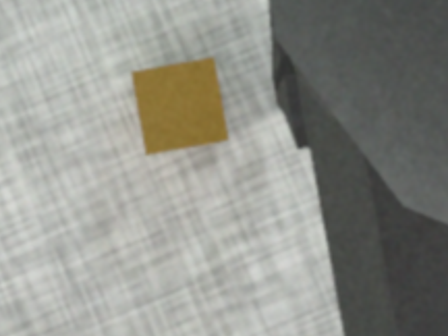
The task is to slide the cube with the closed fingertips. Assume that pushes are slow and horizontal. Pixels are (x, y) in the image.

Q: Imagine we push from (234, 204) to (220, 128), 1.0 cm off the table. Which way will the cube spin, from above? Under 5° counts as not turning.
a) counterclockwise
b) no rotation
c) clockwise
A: a
